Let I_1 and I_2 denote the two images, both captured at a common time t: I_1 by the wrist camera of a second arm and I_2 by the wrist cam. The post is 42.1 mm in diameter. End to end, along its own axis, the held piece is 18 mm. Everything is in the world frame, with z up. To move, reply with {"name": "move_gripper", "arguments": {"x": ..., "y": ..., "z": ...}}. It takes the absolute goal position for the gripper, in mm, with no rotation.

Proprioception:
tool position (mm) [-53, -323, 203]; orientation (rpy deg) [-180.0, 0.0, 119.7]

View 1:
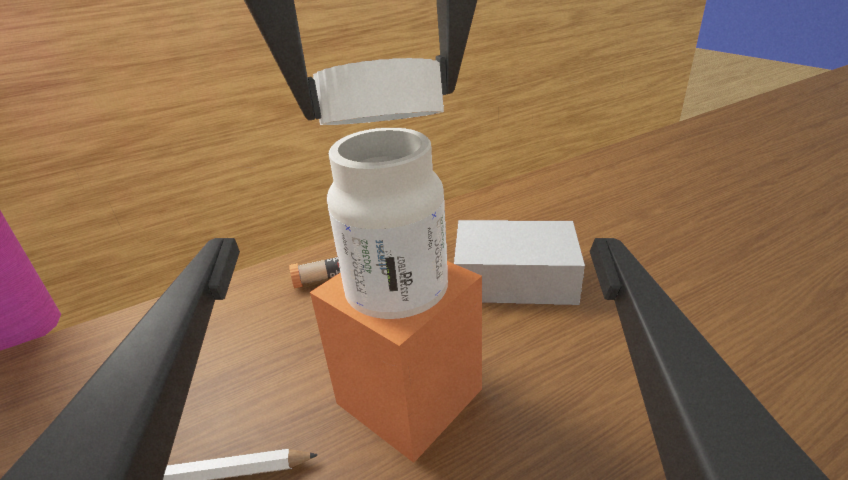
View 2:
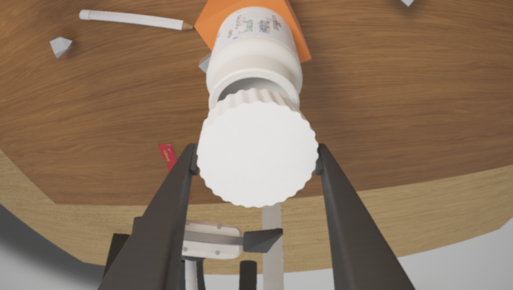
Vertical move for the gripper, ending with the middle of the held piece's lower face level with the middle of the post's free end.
{"name": "move_gripper", "arguments": {"x": -53, "y": -323, "z": 190}}
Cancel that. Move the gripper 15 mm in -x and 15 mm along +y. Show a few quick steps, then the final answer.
Now at [-53, -323, 203]
Move by [-15, 15, 0]
x: -53 - 15 = -68
y: -323 + 15 = -308
z: 203 + 0 = 203
So: {"name": "move_gripper", "arguments": {"x": -68, "y": -308, "z": 203}}
